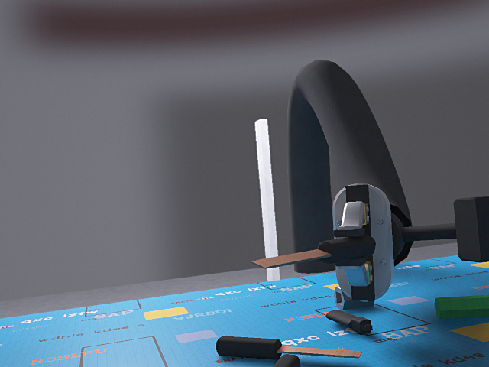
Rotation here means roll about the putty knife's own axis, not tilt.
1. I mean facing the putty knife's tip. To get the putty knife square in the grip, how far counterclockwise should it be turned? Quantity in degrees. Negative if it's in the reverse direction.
+15
